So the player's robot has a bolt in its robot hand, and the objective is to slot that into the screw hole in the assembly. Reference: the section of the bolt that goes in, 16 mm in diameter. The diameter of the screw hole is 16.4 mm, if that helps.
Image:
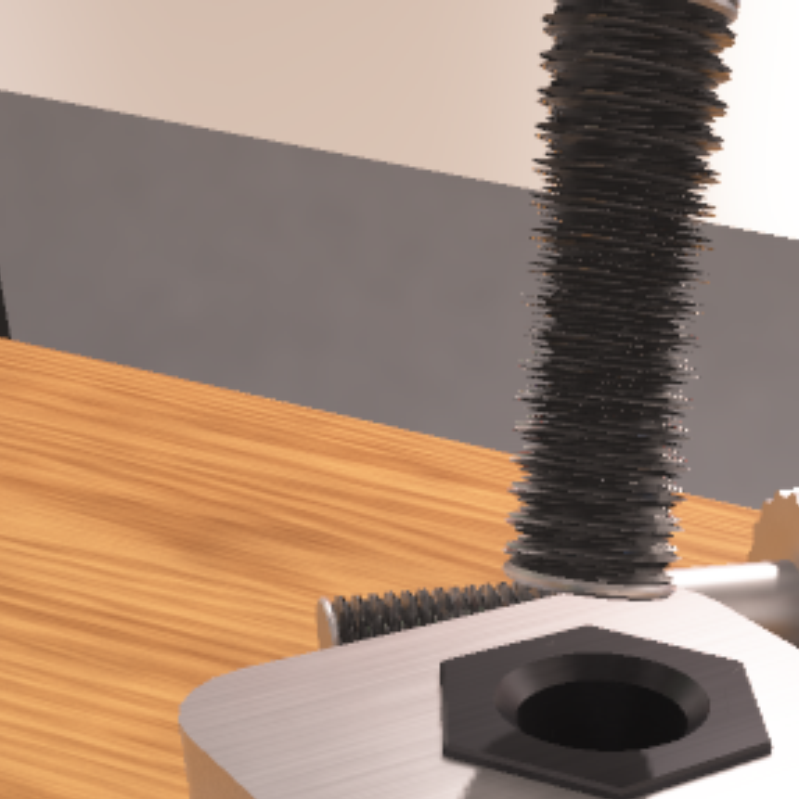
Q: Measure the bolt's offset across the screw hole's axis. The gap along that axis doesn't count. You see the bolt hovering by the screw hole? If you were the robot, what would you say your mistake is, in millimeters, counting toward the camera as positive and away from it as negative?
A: +1.6 mm

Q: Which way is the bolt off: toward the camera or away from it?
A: Toward the camera, 1.6 mm.

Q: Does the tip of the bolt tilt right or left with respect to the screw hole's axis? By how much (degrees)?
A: Left, 4°

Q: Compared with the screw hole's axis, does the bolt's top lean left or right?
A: Right
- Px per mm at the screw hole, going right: 10.6
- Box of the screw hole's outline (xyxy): [516, 662, 689, 740]
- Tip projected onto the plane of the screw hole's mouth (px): [587, 706]

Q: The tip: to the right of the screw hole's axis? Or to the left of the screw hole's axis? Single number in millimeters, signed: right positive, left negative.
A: -1.5

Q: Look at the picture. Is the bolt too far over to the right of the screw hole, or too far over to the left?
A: left
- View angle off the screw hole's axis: 63°

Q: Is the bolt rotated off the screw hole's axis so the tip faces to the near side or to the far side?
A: Near side

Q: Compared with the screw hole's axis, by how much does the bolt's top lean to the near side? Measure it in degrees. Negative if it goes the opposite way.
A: -15
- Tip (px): [589, 584]
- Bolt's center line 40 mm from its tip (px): [634, 86]
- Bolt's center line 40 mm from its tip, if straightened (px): [597, 83]
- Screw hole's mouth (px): [603, 699]
